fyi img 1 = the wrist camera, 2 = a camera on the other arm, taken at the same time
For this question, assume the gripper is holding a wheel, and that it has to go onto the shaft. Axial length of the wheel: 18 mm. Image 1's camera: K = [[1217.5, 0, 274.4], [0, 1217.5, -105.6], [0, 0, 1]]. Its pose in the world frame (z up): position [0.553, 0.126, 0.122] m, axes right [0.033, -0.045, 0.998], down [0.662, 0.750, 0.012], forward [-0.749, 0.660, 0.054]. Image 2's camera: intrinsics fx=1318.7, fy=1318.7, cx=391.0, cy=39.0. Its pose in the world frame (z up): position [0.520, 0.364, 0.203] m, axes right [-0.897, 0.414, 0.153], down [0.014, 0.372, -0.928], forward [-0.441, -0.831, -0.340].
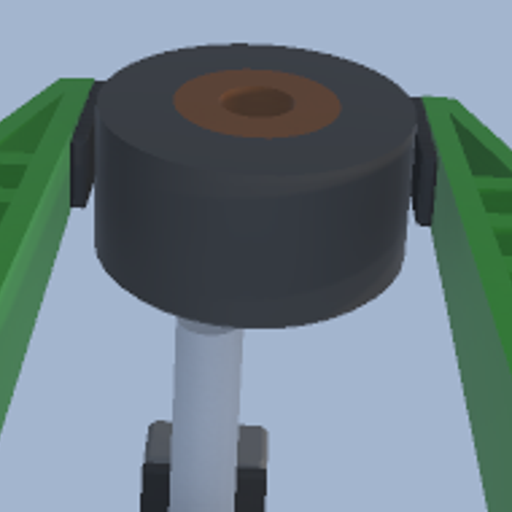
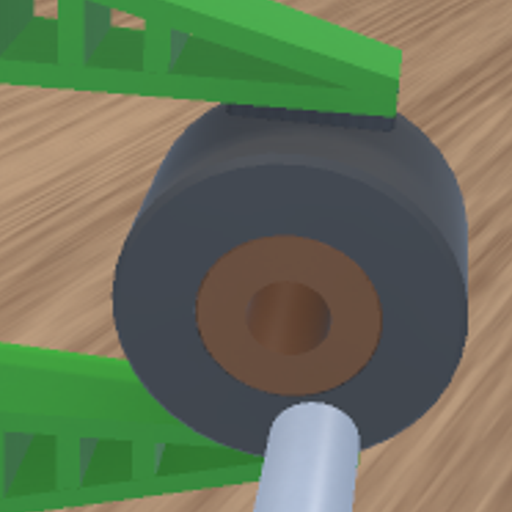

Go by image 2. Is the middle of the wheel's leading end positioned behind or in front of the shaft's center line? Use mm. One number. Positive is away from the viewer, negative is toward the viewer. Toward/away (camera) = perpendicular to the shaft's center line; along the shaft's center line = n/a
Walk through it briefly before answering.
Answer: Image 2: leading end at (288, 318), shaft at (314, 439)
Image 1: leading end at (249, 242), shaft at (210, 315)
Let g be the gap along the axis, d the offset away from image 2's camera, and s the offset to the right in image 2
s ≈ -4.8 mm
In image 2 it looks 11.6 mm out along the axis: 0.62 g - 0.78 d - 0.02 s = 11.6
In image 1 it looks 8.5 mm out along the axis: 0.84 g - 0.03 d + 0.55 s = 8.5
Solving: g = 13.1 mm, d = -4.3 mm
Answer: -4.3
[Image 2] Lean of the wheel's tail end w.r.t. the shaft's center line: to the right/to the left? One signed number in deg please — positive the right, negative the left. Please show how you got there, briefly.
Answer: Leading end at (288, 318)
10 mm back along its center line: (299, 268)
If it were straight, that would be at (299, 268)
The difference has a component of 0.0 px to the right
At about 8.97 px/mm, that's 0.0 / 8.97 = 0.0 mm
Its tail end leans asin(0.0 / 10) = 0° that way
Answer: 0
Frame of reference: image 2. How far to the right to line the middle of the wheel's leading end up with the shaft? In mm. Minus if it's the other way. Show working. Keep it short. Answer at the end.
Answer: Leading end at (288, 318), shaft at (314, 439)
Gap along the axis ≈ 13.2 mm
Pushed straight on, it lands at (271, 395)
Its miss has a component of 50.0 px to the left
Scale that way ≈ 10.43 px/mm
Offset = 50.0 / 10.43 = 4.8 mm
Answer: 4.8
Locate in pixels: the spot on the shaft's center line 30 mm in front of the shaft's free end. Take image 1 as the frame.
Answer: (220, 97)
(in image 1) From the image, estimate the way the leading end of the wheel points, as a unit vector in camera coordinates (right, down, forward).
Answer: [-0.05, 0.97, 0.24]
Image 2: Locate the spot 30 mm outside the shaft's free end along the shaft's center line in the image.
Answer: (340, 275)
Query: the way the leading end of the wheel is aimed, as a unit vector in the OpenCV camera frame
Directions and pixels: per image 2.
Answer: [-0.05, 0.36, -0.93]
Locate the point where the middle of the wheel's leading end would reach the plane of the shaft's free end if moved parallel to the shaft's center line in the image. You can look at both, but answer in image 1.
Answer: (244, 337)
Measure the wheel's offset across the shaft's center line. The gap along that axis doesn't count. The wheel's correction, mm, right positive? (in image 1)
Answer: -4.5 mm
